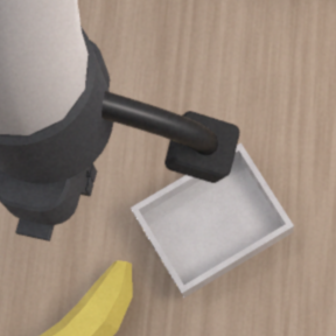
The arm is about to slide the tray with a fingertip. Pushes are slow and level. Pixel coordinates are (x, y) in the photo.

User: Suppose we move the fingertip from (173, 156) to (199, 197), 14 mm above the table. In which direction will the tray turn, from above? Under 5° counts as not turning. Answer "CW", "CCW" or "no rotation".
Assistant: no rotation
